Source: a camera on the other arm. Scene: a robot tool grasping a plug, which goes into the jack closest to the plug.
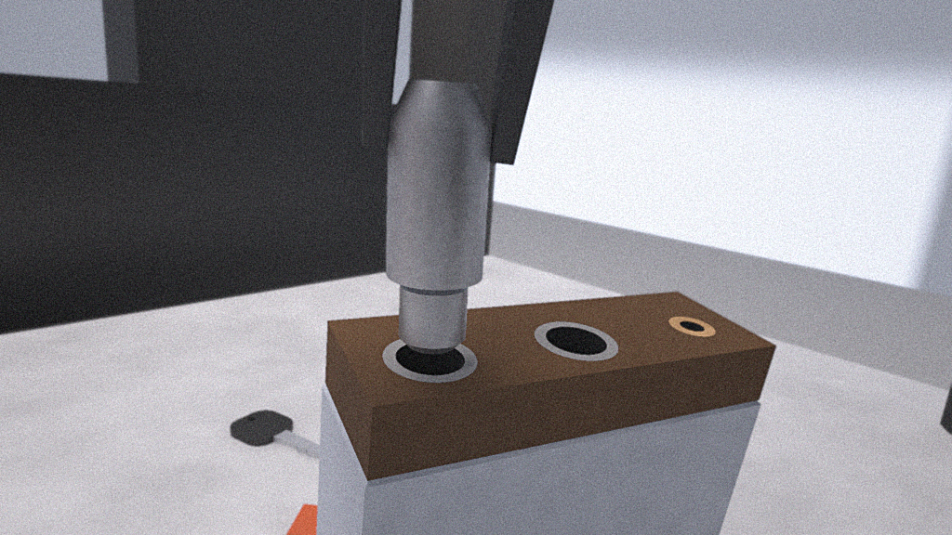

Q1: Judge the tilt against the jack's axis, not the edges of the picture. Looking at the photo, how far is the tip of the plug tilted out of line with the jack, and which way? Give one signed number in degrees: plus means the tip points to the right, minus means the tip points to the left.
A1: 3°
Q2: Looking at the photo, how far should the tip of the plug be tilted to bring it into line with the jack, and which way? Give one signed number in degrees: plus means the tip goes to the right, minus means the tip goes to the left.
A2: -3°
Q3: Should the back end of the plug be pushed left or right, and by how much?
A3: Right, 3°
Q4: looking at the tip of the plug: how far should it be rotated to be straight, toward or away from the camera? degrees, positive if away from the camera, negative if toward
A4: +4°
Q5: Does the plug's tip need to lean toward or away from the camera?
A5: It needs to lean away from the camera.
